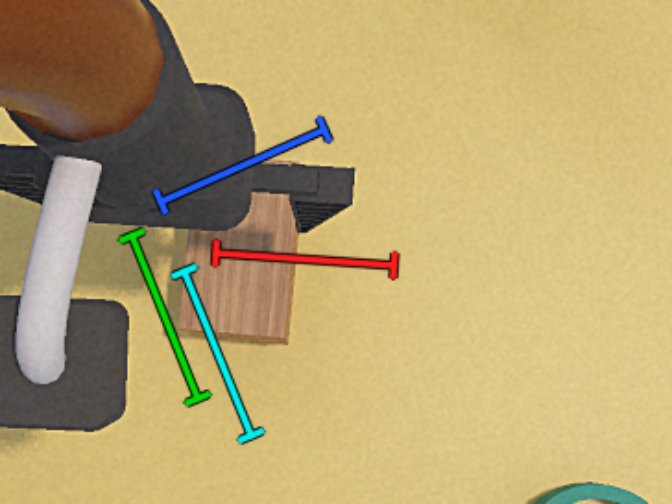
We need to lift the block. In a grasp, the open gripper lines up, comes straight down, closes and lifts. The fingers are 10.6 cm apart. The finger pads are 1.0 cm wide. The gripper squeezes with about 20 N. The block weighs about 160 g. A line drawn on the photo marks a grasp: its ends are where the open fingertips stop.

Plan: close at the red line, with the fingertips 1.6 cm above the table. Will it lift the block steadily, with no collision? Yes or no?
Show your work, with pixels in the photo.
Open fingertips: [215, 253] and [393, 265]
Way in: a finger hits the block at [206, 252].
Answer: No
